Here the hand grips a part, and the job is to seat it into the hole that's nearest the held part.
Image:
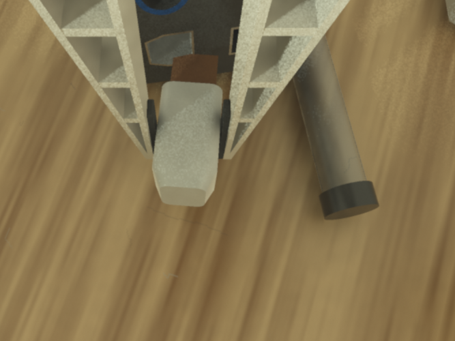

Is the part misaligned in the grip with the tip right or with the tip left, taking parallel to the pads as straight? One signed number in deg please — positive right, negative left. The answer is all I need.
4.7
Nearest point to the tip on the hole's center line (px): (173, 77)

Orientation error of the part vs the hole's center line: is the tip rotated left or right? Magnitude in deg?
11.2° right

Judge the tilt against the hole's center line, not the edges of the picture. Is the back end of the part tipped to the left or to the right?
left

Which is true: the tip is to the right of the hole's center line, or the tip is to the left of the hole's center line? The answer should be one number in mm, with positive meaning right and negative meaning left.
8

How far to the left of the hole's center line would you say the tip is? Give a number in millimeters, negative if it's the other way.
-8
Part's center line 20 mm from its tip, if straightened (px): (202, 122)

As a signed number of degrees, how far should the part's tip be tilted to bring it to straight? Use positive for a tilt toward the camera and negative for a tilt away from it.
+5.6°

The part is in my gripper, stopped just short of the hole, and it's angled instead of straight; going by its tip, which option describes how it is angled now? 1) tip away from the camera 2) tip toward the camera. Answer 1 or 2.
1
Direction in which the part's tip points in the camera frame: [0.09, -0.95, 0.29]

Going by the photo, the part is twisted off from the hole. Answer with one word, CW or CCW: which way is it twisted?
CW

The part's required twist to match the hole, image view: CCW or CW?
CCW

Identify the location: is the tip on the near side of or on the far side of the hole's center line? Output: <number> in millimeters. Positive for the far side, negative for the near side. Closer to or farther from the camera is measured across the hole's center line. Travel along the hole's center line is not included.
-3

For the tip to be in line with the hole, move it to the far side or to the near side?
Far side
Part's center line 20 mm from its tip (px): (190, 119)
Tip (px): (195, 69)
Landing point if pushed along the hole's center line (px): (191, 41)
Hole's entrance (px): (170, 50)
